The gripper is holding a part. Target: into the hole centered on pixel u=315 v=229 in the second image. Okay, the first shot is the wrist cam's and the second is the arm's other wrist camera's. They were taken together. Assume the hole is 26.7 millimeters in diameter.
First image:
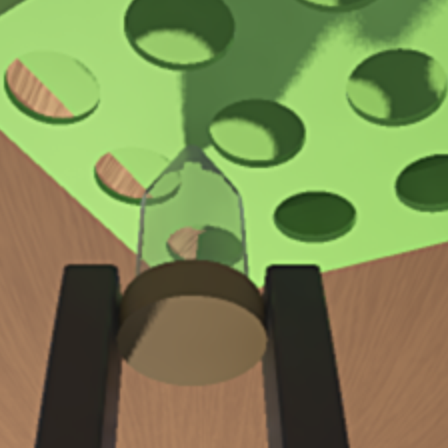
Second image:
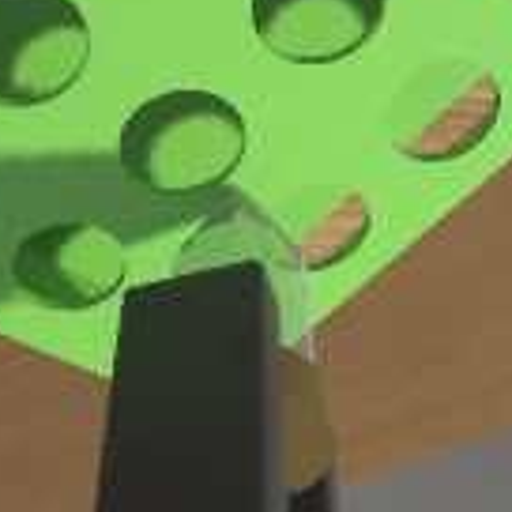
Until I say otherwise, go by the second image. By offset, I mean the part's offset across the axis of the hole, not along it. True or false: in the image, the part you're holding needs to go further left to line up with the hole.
False

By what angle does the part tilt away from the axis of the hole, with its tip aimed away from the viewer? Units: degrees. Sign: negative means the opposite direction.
4.9

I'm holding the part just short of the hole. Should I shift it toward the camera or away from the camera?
I should shift it away from the camera.

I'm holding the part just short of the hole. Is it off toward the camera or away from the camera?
It's off toward the camera.

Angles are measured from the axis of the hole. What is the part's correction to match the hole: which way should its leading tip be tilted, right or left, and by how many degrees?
Left, 9.9 degrees
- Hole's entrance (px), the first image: (137, 178)
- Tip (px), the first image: (191, 154)
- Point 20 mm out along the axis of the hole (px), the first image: (127, 231)
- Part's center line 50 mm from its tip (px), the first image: (191, 287)
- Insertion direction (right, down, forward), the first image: [0.08, -0.84, 0.54]
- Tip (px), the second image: (240, 203)
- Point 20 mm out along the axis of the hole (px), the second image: (338, 288)
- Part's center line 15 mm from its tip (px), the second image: (239, 247)
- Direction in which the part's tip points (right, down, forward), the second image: [0.00, -0.74, 0.68]
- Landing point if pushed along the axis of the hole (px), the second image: (238, 196)
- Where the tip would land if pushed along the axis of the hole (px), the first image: (192, 148)
